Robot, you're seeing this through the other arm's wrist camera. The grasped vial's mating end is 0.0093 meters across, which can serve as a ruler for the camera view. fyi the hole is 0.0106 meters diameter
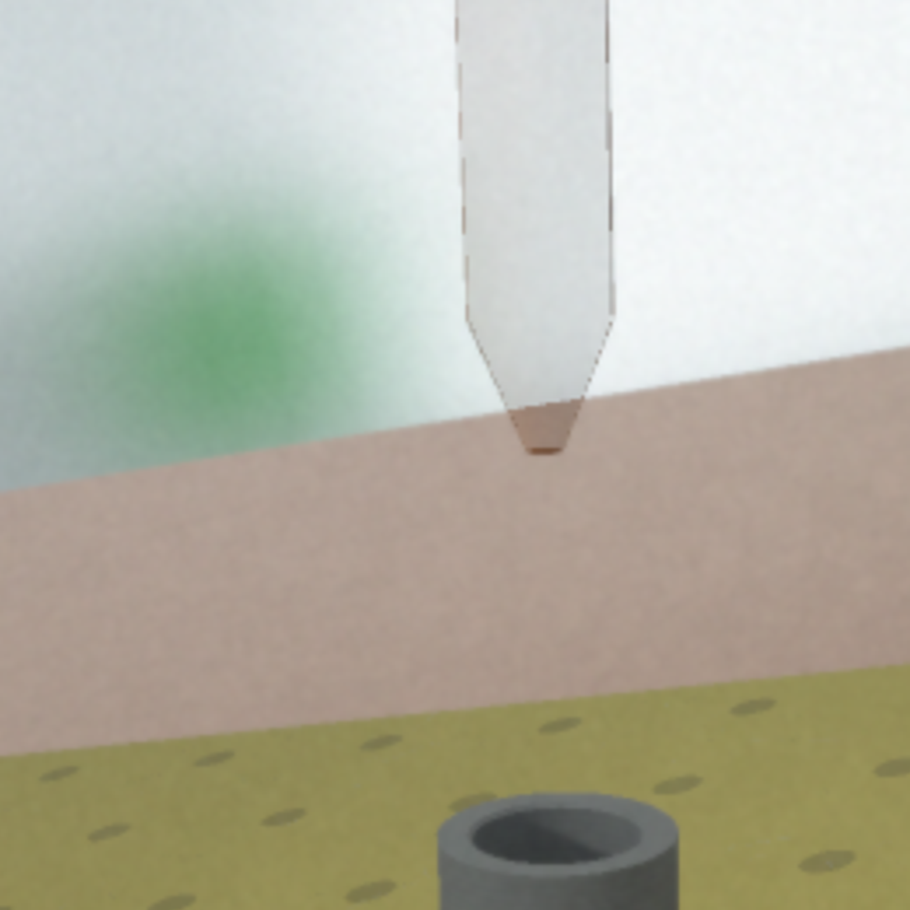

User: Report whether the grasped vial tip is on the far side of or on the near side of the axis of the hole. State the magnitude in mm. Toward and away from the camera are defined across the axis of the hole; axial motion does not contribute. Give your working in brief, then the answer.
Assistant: Tip at (544, 451), hole at (557, 832)
Gap along the axis ≈ 22.4 mm
Pushed straight in, it lands at (554, 786)
Its miss has a component of 45.5 px to the far side
Scale that way ≈ 5.31 px/mm
Offset = 45.5 / 5.31 = 8.6 mm
Answer: Far side, 8.6 mm
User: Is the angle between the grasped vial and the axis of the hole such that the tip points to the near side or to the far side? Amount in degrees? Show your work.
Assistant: If it were straight, the grasped vial would be seen about 78° from end-on
It's seen about 78° from end-on
Its tail end leans 78 - 78 = 0°
Answer: 0°
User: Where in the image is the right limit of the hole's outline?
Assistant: (642, 829)
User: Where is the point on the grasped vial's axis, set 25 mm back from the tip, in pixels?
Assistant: (533, 44)
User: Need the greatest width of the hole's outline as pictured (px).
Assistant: 169 px
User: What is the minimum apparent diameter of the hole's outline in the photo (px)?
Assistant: 59 px
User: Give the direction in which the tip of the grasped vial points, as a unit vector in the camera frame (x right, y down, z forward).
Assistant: [0.03, 0.96, 0.27]
